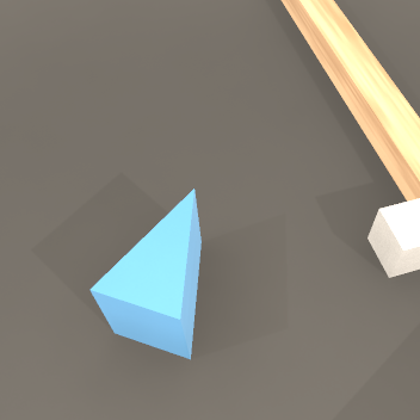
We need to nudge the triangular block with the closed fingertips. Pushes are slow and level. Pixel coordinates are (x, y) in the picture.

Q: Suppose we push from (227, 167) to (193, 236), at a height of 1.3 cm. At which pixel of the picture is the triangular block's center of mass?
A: (163, 287)

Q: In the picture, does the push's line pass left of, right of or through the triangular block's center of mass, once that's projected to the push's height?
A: Through it

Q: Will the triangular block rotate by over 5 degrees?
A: No.
